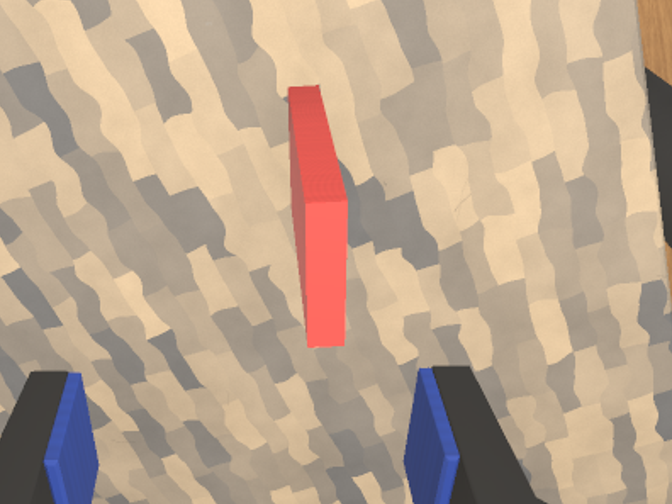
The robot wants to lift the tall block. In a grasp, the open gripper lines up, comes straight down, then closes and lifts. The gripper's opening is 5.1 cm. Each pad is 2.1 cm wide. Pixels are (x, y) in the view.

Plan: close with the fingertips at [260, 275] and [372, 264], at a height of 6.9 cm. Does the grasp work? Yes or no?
Yes
